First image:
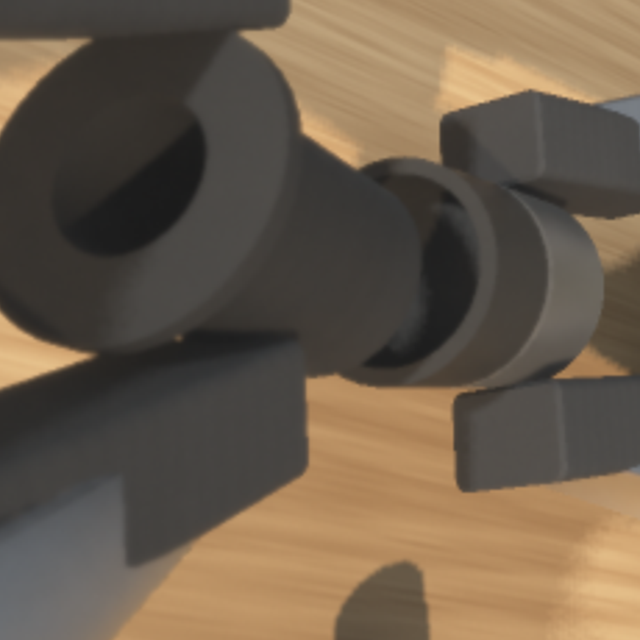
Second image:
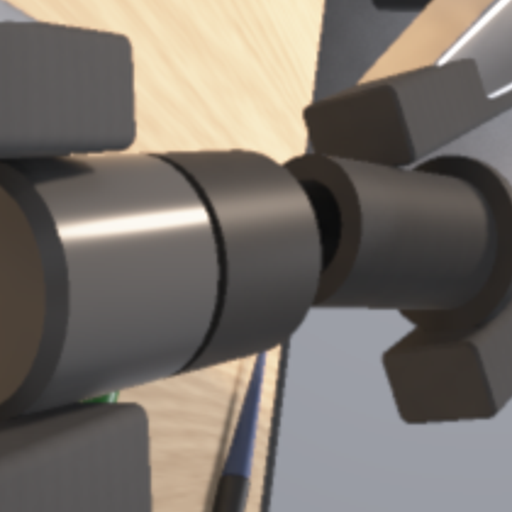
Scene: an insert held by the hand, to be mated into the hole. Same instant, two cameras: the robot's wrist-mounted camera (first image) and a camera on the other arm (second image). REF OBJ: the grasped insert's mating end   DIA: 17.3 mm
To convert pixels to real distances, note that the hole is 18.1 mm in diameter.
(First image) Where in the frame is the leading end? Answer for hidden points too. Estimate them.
(327, 275)
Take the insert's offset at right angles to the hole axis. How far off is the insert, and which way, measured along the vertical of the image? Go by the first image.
1.4 mm toward the bottom
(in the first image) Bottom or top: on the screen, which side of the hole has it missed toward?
bottom
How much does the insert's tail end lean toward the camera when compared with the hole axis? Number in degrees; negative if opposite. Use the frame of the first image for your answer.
+0.6
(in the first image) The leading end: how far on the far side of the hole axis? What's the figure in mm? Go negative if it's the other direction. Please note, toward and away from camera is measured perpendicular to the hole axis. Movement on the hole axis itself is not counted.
+0.1
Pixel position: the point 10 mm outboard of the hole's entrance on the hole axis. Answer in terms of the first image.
(337, 259)
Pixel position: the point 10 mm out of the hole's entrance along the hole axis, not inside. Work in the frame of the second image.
(303, 242)
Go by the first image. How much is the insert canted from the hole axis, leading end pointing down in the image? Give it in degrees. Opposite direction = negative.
+9.2
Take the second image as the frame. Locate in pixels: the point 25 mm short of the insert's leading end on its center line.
(436, 242)
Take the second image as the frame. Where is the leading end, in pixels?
(303, 229)
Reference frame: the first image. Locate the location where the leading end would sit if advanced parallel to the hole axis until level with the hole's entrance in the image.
(387, 284)
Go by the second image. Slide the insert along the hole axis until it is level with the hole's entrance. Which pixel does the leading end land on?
(236, 238)
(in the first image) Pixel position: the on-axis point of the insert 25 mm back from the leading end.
(161, 189)
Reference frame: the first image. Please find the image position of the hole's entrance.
(391, 269)
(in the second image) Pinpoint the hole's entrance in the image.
(240, 251)
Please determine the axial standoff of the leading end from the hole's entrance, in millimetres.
10.8 mm
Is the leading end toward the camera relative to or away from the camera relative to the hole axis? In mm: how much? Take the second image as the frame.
away, 0.4 mm
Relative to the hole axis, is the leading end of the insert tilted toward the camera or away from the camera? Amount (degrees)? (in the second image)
away, 2.4 degrees
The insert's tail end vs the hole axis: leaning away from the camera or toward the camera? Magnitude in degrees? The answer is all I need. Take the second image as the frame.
toward, 2.4 degrees
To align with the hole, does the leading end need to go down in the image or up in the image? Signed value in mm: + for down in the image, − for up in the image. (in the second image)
+1.4
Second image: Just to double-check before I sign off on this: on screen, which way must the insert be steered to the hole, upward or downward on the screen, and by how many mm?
Downward, 1.4 mm
